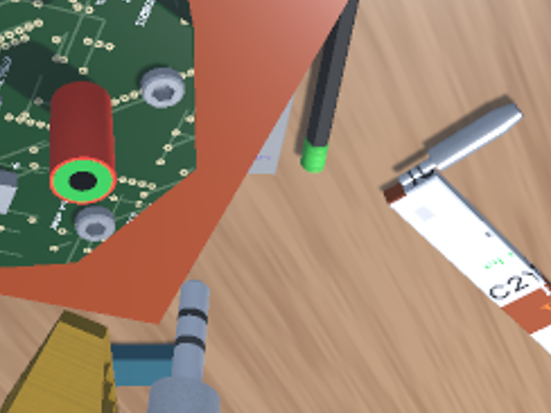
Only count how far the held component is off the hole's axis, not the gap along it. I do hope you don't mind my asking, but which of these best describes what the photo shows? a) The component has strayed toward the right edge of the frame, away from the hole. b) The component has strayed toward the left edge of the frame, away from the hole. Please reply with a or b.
a
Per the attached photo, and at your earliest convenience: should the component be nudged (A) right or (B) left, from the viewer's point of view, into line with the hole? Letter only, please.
B
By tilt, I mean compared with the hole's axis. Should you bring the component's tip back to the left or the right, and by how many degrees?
The left, 12°
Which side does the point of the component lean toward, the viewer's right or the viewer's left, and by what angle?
The viewer's right, 12°
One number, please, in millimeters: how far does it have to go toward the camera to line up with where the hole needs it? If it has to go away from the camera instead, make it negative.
-1 mm
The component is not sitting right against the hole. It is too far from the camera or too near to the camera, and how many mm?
Too near to the camera, by 1 mm.
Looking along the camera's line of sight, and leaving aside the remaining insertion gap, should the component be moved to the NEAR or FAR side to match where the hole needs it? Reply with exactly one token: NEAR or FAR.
FAR
